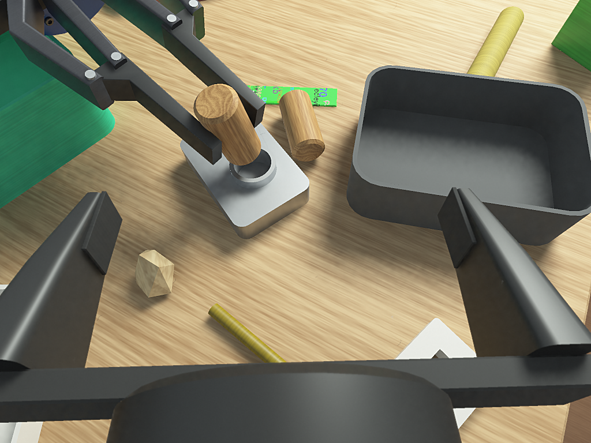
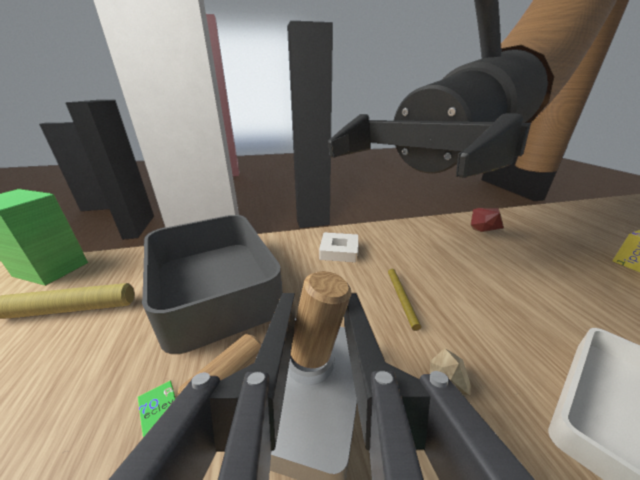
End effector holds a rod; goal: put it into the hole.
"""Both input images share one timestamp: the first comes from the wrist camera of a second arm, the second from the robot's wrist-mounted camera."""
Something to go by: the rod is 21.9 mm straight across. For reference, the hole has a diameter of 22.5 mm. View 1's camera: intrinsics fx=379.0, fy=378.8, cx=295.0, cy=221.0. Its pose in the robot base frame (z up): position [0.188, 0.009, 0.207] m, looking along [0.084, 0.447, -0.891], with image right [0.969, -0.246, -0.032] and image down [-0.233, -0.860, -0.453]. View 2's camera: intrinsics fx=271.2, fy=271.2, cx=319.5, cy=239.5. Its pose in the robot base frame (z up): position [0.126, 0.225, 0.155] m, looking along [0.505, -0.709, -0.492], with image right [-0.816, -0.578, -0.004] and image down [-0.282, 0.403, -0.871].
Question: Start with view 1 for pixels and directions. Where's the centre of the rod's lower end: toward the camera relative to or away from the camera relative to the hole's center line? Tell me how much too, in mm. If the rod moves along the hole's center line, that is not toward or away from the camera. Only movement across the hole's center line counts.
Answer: away, 4.1 mm
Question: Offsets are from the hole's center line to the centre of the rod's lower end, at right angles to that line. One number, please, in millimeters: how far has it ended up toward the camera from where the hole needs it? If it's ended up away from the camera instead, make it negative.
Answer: -4.1 mm
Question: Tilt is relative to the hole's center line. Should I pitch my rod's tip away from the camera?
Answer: No.
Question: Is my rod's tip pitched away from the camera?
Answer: Yes.
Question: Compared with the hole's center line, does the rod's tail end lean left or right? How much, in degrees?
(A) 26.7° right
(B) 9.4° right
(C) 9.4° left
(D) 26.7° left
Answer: C
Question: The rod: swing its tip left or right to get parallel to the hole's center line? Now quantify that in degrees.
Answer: left, 9.4°
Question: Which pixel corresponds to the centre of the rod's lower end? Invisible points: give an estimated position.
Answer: (243, 149)
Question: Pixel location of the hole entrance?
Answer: (252, 162)
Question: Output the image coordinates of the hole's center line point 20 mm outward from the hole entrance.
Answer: (247, 141)
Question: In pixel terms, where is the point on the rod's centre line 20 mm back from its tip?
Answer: (232, 131)
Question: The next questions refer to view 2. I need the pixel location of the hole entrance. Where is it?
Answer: (309, 354)
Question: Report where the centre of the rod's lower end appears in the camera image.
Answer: (309, 352)
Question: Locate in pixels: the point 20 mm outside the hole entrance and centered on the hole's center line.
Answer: (309, 328)
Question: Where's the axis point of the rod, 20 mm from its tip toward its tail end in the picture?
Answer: (317, 325)
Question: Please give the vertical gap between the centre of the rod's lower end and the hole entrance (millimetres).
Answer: 8.4 mm
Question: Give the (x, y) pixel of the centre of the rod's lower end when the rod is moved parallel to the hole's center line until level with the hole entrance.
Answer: (310, 362)
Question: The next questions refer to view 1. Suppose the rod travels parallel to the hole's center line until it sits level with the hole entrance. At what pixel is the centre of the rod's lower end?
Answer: (245, 158)
